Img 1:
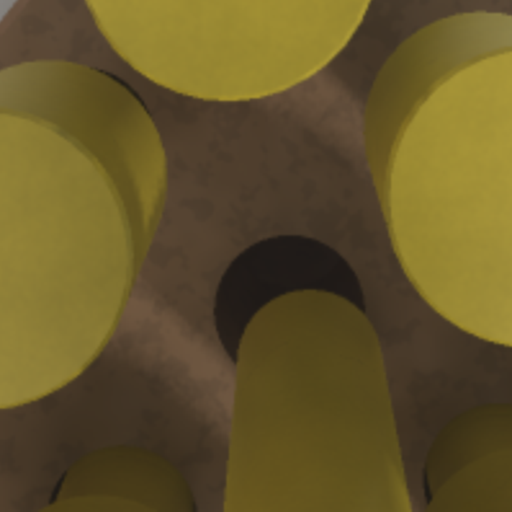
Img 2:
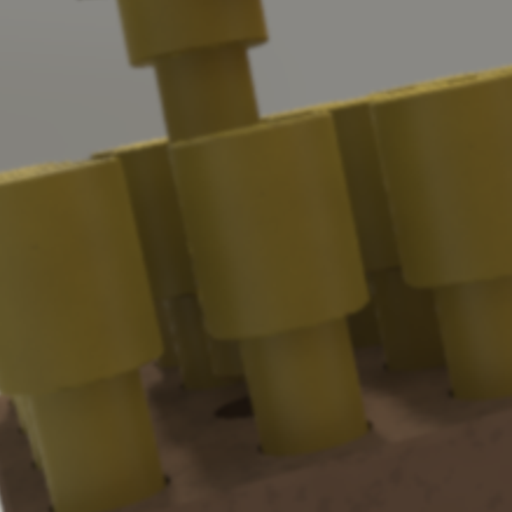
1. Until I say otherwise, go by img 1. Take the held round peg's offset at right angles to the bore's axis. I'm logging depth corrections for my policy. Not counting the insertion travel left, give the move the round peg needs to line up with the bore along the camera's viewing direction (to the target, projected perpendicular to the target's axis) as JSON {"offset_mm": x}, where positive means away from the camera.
{"offset_mm": -4.4}
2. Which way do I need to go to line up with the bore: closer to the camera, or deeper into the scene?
Closer to the camera.
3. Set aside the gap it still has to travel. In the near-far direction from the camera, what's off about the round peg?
It's too far from the camera.
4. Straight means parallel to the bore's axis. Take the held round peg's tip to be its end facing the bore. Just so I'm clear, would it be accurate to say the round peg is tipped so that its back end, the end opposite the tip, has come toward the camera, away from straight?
No
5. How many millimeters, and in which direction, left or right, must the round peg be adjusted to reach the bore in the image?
2.6 mm, left
